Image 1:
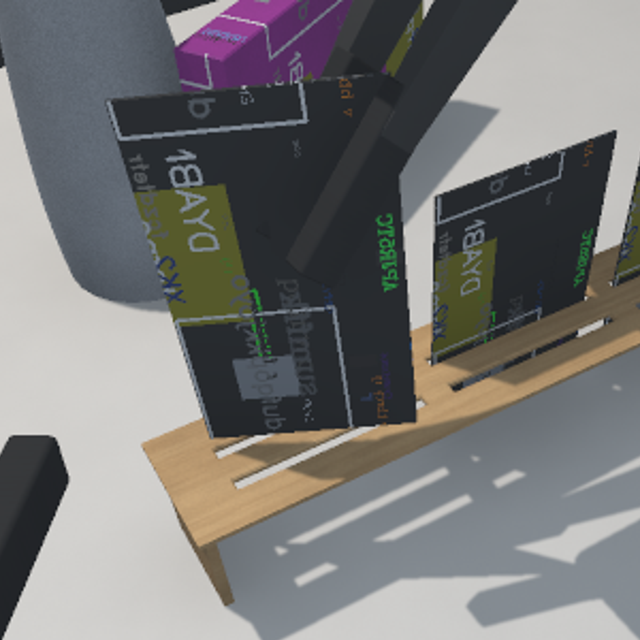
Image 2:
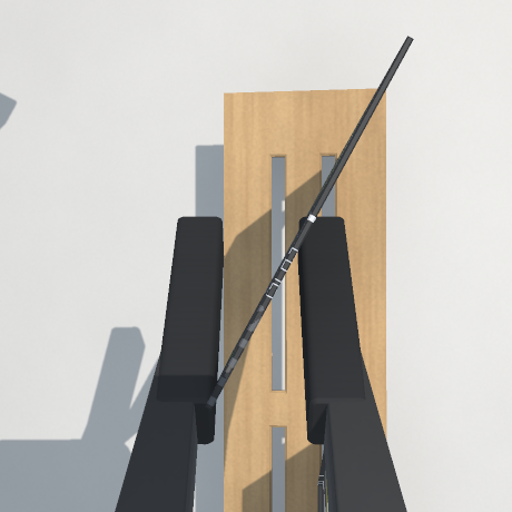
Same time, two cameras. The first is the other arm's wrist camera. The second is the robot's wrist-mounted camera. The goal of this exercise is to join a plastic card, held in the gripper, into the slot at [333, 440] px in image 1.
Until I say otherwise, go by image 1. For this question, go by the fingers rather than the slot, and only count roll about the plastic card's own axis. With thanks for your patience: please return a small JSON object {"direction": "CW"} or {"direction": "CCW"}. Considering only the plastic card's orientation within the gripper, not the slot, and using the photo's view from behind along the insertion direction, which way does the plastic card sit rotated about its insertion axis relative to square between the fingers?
{"direction": "CW"}

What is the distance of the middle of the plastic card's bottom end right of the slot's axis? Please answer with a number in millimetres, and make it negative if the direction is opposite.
-5

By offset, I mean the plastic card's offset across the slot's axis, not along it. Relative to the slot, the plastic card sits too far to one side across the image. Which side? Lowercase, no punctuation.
left

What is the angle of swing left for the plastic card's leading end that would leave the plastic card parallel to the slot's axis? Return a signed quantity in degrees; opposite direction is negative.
3

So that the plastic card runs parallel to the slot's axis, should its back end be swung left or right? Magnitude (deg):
Right, 3°

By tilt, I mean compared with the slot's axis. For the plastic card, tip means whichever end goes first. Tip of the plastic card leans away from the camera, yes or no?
No

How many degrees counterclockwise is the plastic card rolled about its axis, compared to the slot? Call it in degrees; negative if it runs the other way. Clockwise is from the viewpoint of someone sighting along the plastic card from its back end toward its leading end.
-29

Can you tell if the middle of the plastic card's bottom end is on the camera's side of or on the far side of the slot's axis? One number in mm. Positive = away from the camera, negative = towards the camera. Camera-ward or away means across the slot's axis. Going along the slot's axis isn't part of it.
1
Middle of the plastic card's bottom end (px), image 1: (313, 430)
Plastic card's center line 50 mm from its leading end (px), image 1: (280, 258)
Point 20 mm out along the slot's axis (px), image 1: (327, 385)
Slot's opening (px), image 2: (277, 273)
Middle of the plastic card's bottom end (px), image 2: (287, 255)
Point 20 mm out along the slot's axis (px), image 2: (269, 271)
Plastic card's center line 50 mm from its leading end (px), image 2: (296, 241)
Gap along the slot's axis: 4 mm
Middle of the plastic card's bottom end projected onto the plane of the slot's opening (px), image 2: (288, 256)
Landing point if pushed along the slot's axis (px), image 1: (314, 440)

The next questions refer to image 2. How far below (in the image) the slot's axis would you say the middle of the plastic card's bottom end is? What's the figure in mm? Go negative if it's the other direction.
-4

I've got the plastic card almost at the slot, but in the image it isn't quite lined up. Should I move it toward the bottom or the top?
bottom

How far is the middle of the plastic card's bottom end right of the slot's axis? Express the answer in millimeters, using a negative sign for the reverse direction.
3

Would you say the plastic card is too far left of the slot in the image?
No
